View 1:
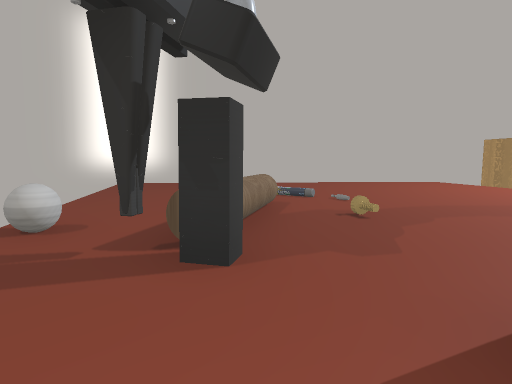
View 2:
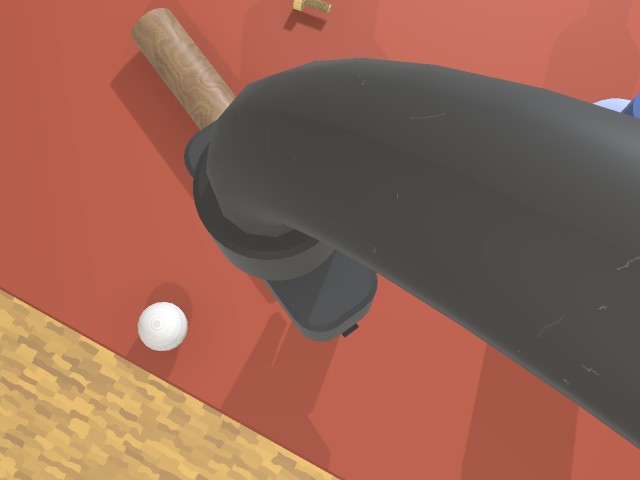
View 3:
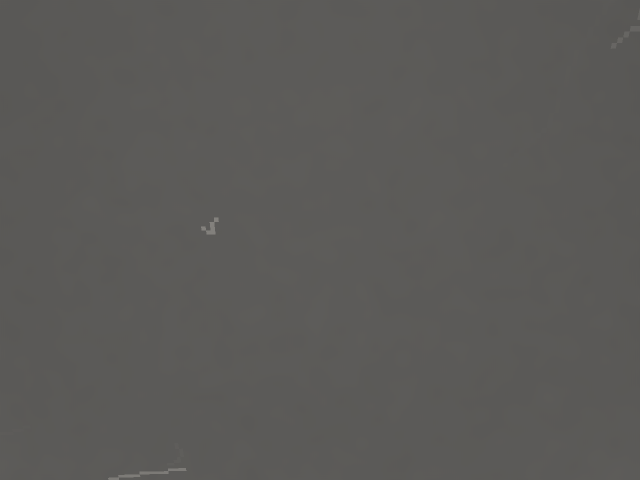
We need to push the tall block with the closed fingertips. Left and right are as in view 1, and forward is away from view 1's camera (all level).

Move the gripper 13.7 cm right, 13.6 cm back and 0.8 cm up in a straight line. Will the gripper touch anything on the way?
Yes.
